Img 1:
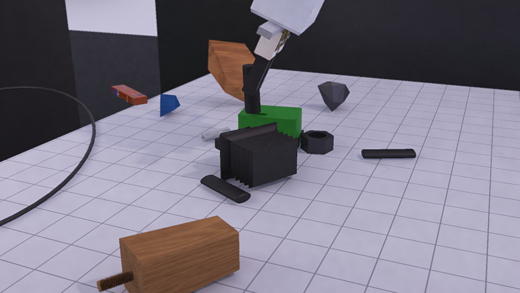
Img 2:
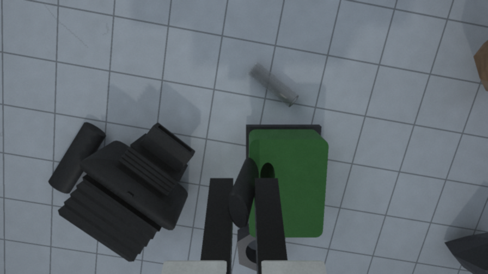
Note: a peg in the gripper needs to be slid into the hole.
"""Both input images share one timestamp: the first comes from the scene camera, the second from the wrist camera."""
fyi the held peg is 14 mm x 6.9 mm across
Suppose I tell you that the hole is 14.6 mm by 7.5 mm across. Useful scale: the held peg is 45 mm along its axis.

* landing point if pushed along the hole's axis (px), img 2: [251, 168]
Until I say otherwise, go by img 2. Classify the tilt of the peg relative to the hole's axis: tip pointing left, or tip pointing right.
right
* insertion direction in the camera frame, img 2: [0.00, -0.24, 0.97]
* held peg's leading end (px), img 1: [253, 112]
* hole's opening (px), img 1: [259, 114]
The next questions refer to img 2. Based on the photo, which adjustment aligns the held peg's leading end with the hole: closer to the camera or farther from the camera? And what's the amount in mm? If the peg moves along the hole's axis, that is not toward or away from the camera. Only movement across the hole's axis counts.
farther, 5 mm
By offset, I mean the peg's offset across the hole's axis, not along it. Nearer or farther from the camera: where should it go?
farther
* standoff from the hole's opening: 3 mm
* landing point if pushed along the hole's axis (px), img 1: [253, 116]
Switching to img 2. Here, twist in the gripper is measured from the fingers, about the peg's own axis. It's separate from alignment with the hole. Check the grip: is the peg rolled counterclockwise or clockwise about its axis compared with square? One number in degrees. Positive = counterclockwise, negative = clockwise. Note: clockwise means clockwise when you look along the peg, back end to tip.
+14
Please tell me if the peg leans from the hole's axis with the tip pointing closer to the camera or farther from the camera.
farther
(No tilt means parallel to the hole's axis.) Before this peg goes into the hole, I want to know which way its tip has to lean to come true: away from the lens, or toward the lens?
Toward the lens
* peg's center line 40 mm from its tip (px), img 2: [239, 205]
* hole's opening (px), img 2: [267, 176]
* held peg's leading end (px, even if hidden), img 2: [251, 170]
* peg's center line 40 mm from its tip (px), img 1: [250, 70]
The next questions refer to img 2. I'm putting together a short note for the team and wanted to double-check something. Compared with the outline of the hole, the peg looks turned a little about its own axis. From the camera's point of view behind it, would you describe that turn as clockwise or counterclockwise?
Counterclockwise
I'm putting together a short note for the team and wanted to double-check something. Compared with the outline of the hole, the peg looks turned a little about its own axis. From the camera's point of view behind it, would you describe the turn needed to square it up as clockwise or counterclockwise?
Clockwise
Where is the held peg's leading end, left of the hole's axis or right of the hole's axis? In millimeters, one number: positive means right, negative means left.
-7
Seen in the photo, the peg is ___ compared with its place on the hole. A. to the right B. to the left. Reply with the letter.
B
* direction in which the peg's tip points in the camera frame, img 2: [0.13, -0.22, 0.97]
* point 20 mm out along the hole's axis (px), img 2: [270, 192]
